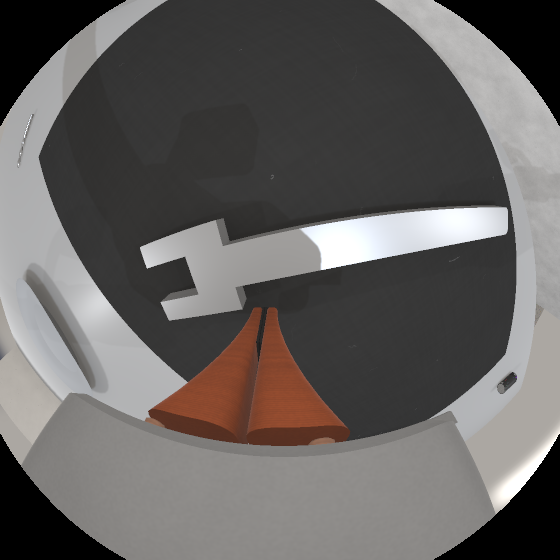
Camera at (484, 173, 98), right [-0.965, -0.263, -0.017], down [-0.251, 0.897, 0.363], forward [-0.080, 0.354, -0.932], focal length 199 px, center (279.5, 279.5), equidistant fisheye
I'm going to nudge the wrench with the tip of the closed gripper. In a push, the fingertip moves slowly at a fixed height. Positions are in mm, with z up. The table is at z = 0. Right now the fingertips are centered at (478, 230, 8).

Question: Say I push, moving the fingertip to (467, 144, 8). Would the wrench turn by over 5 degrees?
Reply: Yes
